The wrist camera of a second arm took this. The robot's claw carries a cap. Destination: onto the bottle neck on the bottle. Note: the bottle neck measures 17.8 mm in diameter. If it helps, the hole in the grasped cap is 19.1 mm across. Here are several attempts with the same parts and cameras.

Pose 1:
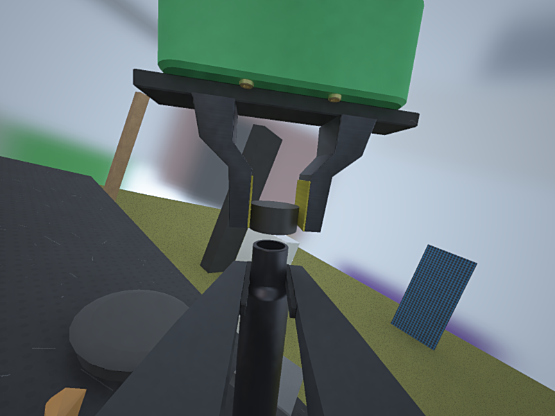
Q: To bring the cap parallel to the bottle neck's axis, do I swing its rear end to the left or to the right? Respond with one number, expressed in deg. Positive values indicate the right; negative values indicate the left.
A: 0

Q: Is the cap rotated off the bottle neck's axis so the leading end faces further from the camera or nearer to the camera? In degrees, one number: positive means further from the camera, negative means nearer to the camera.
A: 0

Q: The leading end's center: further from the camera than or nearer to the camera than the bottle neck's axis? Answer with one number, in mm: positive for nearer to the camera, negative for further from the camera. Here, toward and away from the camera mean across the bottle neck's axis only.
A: 0.0
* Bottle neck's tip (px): [270, 244]

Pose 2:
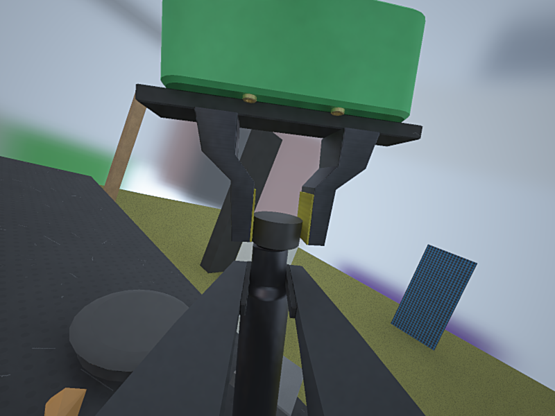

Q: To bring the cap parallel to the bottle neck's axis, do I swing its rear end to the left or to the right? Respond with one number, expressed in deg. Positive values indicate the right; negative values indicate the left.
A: -2

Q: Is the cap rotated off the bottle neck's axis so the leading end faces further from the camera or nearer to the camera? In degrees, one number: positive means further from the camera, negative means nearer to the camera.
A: 1

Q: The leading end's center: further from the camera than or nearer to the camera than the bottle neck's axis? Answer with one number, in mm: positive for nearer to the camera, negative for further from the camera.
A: 2.5
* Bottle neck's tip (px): [270, 244]

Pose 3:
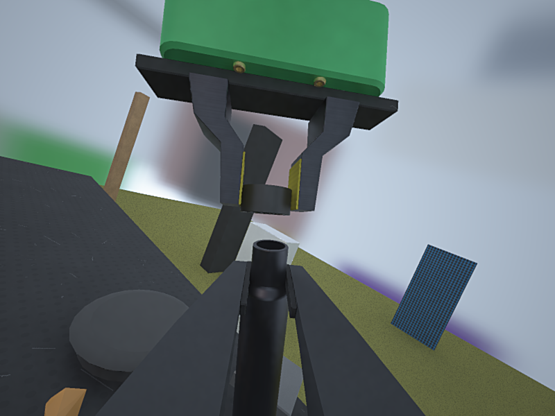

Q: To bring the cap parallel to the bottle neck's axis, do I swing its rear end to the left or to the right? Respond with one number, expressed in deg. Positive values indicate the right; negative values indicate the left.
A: 1

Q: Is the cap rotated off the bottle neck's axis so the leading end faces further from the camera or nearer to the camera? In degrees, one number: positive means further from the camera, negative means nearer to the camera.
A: -12

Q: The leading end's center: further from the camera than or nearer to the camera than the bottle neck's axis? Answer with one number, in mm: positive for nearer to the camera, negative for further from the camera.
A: 2.2
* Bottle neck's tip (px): [270, 244]

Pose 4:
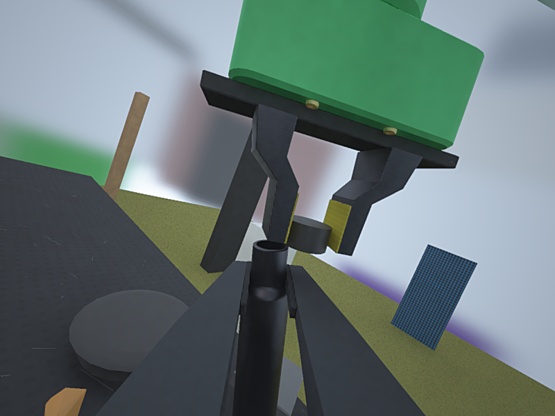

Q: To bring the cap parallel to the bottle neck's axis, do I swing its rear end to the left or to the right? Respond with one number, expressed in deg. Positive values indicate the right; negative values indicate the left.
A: -8

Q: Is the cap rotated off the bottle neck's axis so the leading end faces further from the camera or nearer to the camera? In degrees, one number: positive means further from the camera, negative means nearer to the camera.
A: -2
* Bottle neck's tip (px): [270, 244]

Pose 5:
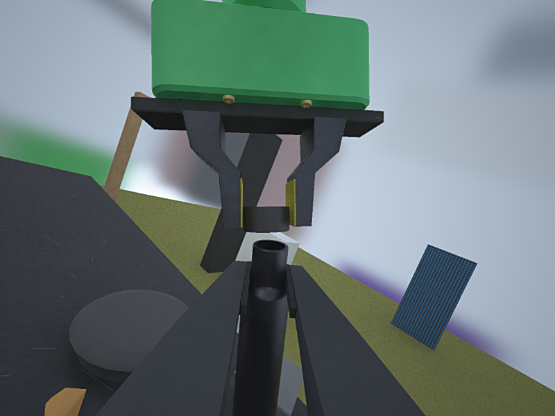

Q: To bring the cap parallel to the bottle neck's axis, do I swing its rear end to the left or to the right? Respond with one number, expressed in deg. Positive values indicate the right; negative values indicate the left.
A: 6

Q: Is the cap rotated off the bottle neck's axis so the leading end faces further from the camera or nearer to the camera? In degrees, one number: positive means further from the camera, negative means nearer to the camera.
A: -9

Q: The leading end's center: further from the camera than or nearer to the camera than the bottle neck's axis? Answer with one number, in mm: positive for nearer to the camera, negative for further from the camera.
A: -3.6
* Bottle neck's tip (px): [270, 244]

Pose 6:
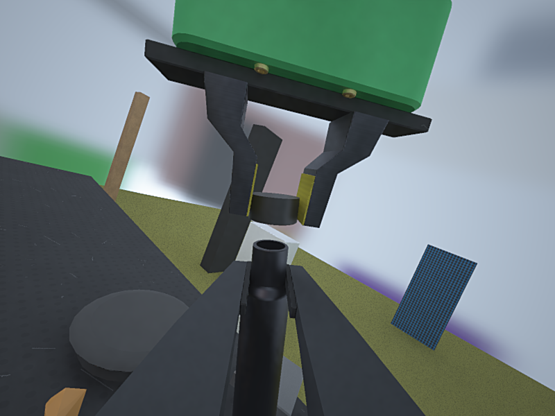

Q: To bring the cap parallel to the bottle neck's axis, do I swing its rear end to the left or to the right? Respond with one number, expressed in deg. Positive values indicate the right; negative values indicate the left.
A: 0

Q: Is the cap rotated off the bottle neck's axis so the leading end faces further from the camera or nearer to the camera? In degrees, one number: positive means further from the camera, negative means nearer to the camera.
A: 0

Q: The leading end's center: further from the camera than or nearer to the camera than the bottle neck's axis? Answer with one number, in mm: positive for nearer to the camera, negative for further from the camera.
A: -0.5
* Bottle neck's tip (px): [270, 244]

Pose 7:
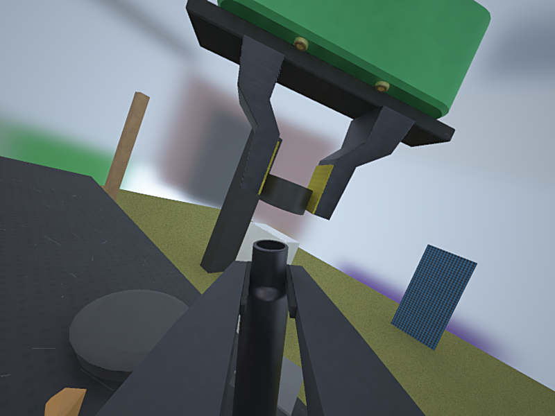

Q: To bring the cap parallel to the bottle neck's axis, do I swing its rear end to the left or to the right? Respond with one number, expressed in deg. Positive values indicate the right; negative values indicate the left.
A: -15

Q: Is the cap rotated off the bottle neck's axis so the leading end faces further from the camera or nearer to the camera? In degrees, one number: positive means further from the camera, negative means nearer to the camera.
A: -2

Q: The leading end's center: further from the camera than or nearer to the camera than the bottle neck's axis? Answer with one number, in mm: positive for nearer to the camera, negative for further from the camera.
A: 3.0
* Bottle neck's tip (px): [270, 244]

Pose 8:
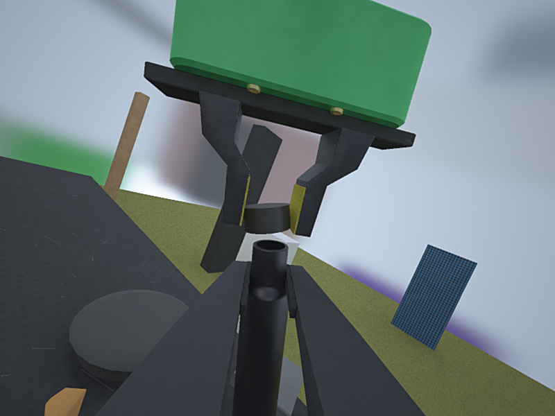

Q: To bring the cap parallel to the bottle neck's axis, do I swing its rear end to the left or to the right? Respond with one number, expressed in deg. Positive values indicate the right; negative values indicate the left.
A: 9

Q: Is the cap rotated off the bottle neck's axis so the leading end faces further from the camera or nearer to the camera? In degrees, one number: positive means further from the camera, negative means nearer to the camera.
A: -2

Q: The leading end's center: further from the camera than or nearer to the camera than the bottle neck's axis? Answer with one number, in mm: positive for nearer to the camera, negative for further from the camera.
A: -4.1
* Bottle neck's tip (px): [270, 244]
